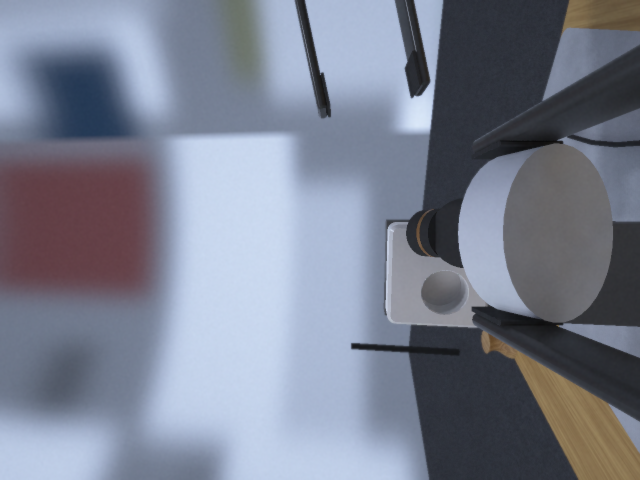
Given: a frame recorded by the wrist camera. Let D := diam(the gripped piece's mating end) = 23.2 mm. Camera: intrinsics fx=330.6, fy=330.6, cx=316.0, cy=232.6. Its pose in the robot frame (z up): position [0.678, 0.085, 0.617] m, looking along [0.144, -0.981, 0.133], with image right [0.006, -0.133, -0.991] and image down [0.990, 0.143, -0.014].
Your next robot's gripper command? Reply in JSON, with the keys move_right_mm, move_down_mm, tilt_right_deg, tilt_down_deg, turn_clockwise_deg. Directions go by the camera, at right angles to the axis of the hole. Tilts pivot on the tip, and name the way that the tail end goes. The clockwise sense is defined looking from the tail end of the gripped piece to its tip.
{"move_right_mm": 13.5, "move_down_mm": 32.6, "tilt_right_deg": -31, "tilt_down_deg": 8, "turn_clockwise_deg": 0}

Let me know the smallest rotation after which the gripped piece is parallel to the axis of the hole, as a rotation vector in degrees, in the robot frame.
[32, 0, -8]

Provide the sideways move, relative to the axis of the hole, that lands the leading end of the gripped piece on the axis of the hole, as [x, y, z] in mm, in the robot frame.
[32.7, 0.0, -13.3]

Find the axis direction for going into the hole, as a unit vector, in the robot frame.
[0.00, -1.00, 0.00]

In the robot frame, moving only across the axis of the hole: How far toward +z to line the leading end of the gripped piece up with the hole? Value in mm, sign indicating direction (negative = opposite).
-13.3

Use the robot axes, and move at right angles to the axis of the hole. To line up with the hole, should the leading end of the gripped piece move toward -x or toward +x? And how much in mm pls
32.7 mm +x
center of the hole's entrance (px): [444, 292]
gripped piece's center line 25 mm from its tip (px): [463, 233]
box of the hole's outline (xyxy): [421, 271, 468, 313]
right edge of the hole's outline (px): [468, 293]
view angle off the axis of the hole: 22 degrees
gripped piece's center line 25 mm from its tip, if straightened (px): [434, 241]
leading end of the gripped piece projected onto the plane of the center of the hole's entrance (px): [421, 231]
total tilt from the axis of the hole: 33 degrees
